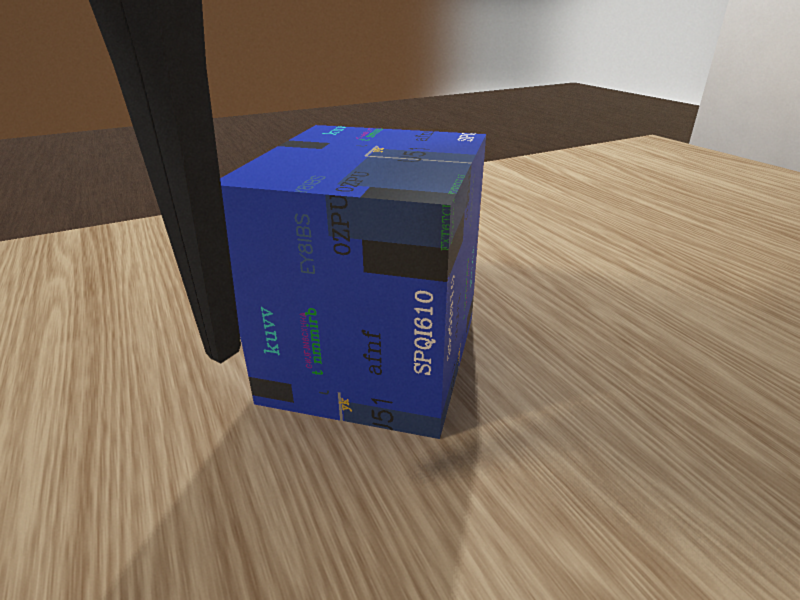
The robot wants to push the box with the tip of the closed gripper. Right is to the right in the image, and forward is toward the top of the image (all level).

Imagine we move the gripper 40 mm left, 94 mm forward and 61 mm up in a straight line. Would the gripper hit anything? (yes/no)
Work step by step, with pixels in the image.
Path of the gripper's tip: (225, 355) to (154, 33)
Height above the table: 61 mm to 122 mm
Nothing is in the way.
Answer: no
